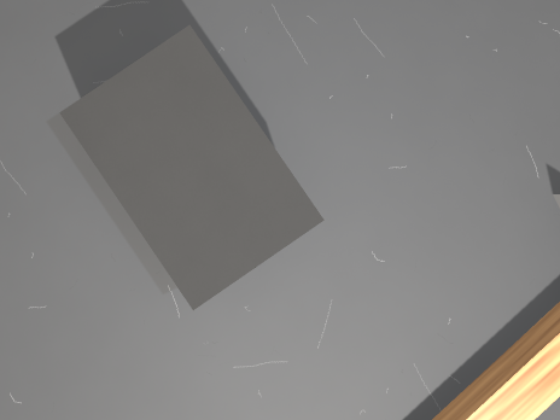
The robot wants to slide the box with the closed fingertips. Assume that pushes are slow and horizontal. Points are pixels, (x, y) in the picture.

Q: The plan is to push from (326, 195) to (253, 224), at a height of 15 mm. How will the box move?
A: It slides, and turns clockwise by about 20° (seen from above).
